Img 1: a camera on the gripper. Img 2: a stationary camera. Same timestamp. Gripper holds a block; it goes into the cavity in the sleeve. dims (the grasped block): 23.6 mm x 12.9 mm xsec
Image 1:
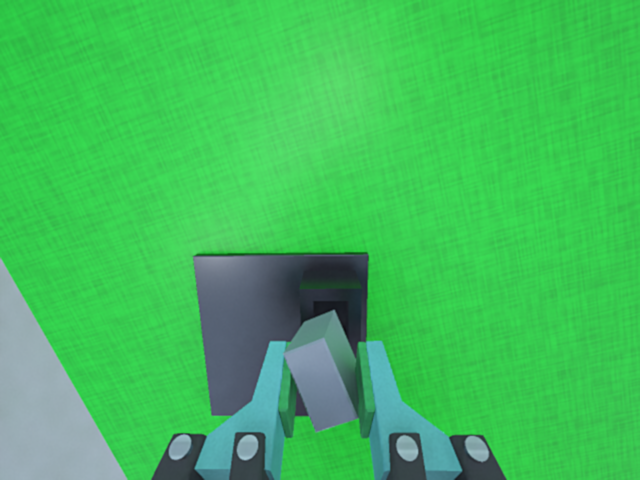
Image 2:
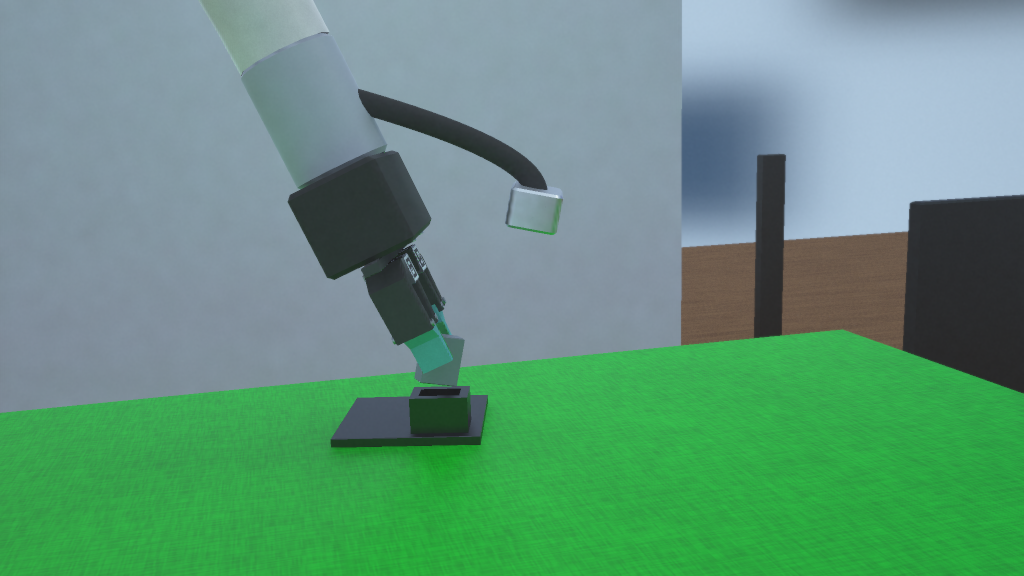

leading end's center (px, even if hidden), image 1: (331, 343)
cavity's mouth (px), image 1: (330, 329)
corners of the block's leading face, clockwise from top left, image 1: (306, 322), (333, 311), (357, 365), (329, 375)
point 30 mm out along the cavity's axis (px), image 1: (333, 383)
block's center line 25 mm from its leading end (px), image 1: (322, 377)
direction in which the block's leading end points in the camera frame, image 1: [0.16, -0.01, 0.99]
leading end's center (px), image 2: (435, 382)
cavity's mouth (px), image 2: (440, 392)
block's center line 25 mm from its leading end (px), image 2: (442, 343)
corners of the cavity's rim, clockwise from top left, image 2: (421, 389), (461, 388), (459, 395), (418, 396)
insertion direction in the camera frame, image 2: [0.03, 0.98, 0.18]
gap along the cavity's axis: 0.61 cm
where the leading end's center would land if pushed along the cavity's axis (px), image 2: (435, 392)
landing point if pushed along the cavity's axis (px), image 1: (331, 335)

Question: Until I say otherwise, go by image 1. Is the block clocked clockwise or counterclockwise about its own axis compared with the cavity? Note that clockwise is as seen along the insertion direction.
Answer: counterclockwise

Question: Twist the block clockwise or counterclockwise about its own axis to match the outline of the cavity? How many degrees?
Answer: clockwise, 24°

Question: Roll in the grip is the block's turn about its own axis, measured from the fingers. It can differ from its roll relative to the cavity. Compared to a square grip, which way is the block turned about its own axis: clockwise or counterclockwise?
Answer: counterclockwise

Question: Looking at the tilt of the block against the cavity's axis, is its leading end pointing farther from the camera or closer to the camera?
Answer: farther

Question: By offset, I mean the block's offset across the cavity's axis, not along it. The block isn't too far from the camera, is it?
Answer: Yes, it is.

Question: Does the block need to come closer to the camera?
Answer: Yes.
